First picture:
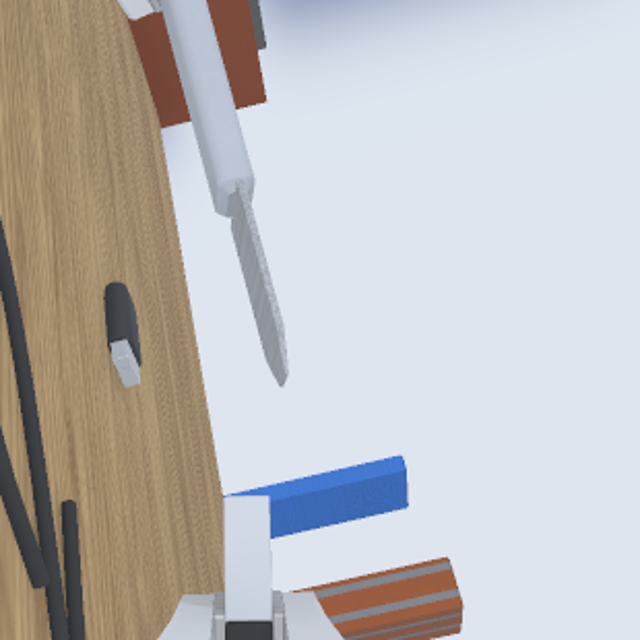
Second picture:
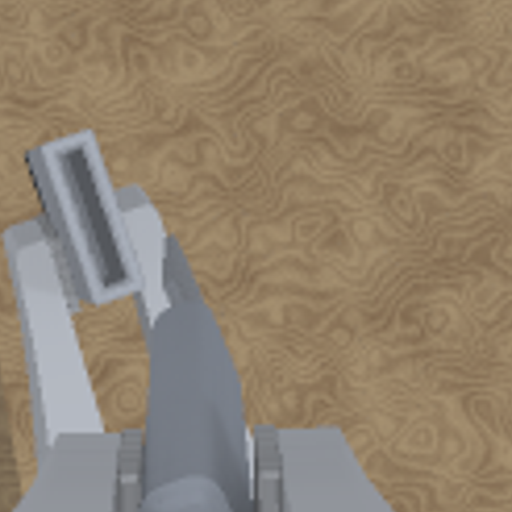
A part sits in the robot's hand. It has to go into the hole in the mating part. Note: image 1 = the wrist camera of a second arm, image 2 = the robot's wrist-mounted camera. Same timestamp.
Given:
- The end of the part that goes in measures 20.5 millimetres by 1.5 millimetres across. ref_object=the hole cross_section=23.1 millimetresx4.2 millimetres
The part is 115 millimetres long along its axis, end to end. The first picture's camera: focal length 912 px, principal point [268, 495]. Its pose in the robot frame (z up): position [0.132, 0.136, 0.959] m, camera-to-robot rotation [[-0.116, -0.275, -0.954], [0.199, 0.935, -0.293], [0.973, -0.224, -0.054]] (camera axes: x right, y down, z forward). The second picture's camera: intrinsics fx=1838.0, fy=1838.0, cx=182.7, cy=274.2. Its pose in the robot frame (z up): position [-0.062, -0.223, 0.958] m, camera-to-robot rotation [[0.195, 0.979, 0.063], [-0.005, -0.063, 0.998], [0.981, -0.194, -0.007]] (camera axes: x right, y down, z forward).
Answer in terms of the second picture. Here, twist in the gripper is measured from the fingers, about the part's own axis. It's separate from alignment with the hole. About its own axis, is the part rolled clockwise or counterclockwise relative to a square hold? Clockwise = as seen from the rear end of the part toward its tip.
counterclockwise
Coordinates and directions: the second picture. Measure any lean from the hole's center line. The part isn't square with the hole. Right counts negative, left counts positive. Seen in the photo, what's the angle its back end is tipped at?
10°
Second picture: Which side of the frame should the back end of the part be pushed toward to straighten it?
Right
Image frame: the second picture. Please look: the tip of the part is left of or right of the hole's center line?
right
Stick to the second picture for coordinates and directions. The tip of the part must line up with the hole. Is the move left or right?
left
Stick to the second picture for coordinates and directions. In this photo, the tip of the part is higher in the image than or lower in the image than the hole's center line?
lower
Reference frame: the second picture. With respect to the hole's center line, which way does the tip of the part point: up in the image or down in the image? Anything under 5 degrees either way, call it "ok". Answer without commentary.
up
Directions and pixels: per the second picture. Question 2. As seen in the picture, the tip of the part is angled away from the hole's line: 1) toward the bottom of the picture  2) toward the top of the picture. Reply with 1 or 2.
2
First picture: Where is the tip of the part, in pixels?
[284, 380]
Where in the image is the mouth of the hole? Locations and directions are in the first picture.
[246, 513]
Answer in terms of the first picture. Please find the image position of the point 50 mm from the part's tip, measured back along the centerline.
[225, 162]
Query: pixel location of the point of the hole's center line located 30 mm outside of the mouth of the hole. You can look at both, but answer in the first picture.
[244, 383]
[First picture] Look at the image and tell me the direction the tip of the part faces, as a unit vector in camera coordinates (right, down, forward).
[0.25, 0.96, -0.15]
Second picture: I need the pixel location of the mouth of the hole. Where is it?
[94, 217]
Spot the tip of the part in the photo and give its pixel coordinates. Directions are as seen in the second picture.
[195, 286]
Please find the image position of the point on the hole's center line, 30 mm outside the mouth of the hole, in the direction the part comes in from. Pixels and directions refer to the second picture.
[119, 216]
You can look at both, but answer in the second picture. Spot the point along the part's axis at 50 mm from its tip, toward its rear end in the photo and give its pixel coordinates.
[197, 373]
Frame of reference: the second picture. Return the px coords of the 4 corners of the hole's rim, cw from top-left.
[59, 155], [83, 147], [128, 279], [105, 287]
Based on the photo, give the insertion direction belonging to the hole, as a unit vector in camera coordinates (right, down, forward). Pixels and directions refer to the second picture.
[-0.18, -0.03, 0.98]
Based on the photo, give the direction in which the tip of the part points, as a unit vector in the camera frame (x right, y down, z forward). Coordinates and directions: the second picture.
[0.00, -0.22, 0.98]
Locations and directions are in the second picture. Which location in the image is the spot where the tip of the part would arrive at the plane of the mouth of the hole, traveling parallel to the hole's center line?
[168, 281]
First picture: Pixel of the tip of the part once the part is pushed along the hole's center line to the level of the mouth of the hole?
[288, 494]
